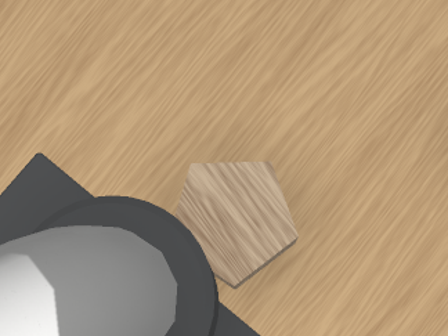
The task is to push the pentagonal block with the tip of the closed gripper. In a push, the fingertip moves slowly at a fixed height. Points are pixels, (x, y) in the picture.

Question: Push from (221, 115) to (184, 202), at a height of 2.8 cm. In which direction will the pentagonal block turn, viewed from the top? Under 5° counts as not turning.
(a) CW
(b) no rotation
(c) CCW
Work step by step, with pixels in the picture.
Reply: In the picture, it goes mostly down.
The center of mass is at (232, 221).
The push's line passes left of the center of mass.
Pushing down, left of the center of mass, turns it counterclockwise.
Answer: c
